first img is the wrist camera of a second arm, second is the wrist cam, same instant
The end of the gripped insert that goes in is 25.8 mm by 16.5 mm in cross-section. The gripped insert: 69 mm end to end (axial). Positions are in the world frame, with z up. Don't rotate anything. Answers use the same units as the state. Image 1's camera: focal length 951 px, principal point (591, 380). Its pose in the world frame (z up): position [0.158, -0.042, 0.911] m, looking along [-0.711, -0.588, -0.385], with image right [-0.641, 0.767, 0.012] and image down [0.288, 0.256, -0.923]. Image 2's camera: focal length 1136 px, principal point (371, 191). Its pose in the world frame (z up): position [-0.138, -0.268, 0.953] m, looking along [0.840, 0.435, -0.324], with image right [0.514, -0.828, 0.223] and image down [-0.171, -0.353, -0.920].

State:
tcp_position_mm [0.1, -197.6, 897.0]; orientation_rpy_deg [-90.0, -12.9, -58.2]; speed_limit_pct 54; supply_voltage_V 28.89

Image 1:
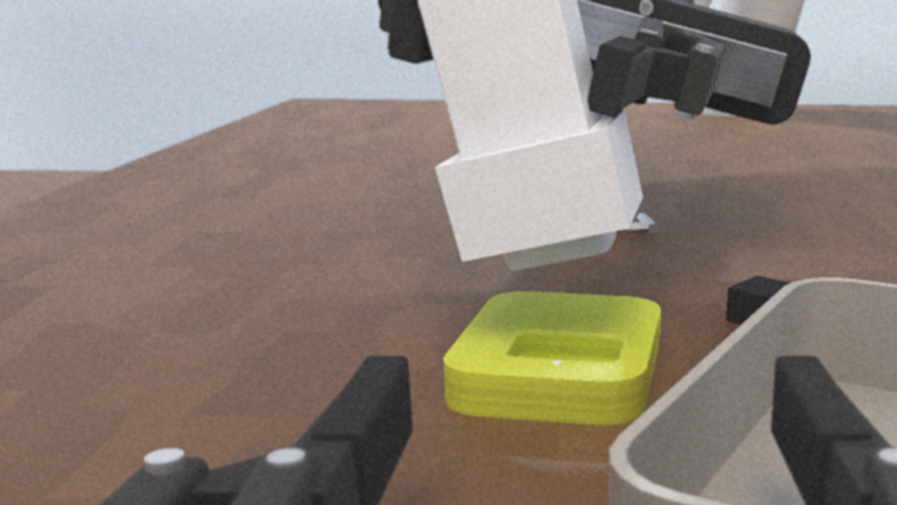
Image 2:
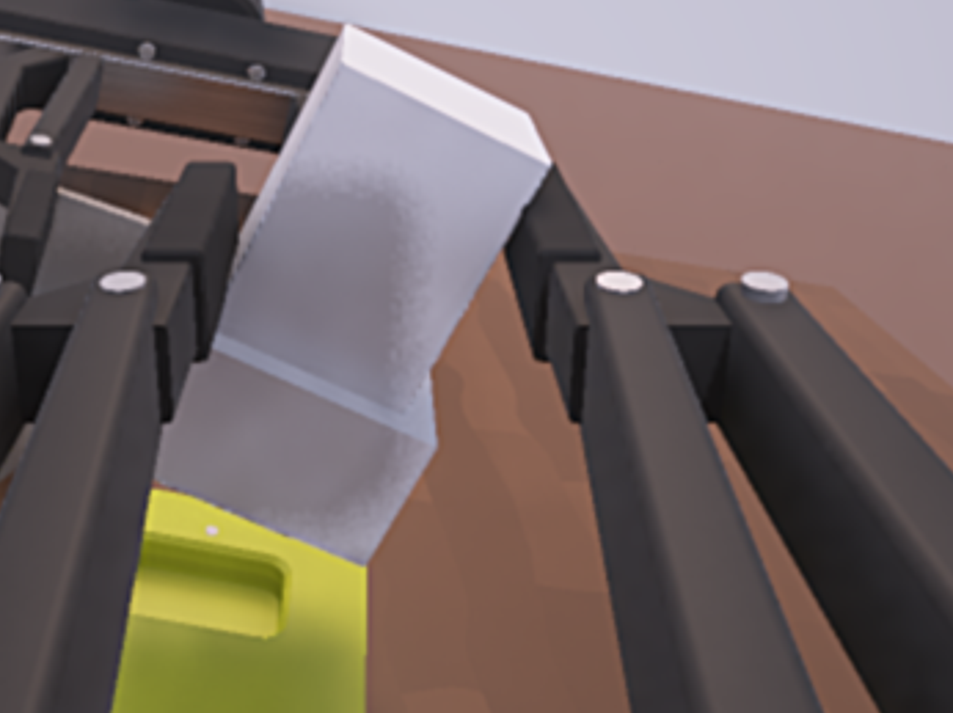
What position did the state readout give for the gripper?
[0.1, -197.6, 897.0]

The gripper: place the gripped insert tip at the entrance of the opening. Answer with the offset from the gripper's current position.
[2.3, 2.9, -22.1]

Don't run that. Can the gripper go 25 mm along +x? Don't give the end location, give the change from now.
[25.0, 0.0, 0.0]

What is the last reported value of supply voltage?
28.89 V
